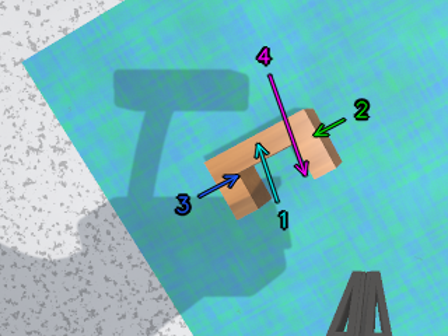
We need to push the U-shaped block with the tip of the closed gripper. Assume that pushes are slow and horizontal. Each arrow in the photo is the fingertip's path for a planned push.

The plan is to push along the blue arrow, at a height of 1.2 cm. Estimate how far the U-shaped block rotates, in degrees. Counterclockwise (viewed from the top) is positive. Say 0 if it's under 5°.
0
